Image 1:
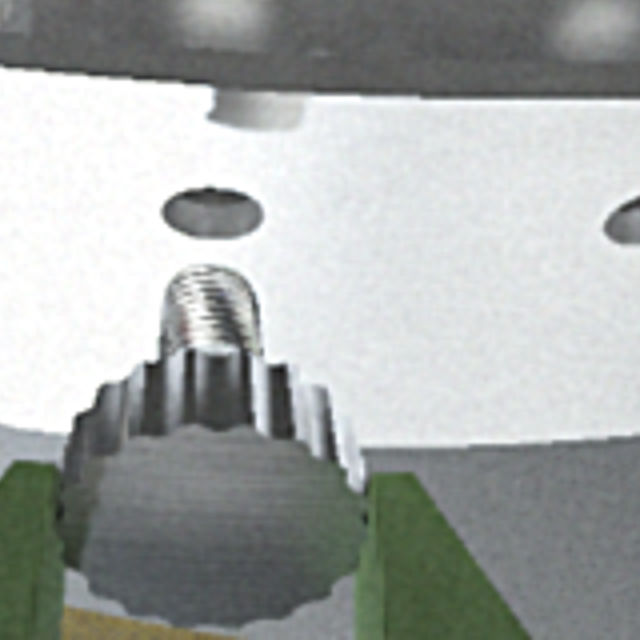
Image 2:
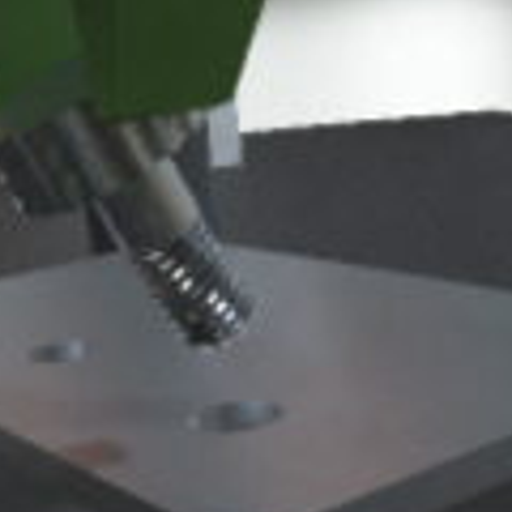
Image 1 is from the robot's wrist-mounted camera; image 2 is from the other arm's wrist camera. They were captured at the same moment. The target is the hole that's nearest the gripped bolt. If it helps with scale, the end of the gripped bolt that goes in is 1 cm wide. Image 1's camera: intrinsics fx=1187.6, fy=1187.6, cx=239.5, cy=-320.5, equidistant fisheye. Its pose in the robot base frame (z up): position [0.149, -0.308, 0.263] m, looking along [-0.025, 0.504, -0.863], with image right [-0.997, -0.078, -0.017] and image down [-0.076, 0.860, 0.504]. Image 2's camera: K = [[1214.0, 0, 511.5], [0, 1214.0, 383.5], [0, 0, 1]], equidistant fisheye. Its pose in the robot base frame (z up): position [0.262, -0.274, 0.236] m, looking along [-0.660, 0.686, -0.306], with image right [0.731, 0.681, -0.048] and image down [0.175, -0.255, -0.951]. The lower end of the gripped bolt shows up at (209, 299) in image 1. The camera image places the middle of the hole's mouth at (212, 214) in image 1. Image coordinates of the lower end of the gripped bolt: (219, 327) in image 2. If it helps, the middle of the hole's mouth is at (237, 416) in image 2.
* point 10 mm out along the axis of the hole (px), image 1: (208, 293)
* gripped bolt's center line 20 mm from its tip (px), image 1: (211, 423)
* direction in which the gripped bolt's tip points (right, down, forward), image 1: [-0.03, -0.07, 1.00]
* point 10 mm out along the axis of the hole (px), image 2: (227, 335)
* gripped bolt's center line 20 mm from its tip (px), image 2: (136, 187)
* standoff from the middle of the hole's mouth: 11.2 mm
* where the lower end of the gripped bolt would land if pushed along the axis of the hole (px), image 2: (230, 418)
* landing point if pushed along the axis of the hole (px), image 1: (212, 210)
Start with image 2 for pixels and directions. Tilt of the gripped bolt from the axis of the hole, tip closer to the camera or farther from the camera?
farther
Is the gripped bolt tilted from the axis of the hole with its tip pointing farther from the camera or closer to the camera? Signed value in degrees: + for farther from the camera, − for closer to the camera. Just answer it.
14
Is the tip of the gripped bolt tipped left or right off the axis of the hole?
right
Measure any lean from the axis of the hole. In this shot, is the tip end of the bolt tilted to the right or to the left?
It's tilted to the right.
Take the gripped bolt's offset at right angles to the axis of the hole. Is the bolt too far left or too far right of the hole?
left
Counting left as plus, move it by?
-0.8 mm
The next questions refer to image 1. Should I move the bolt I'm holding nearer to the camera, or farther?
I should move it farther.
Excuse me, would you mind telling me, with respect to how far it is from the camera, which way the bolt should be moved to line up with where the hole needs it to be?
Farther from the camera
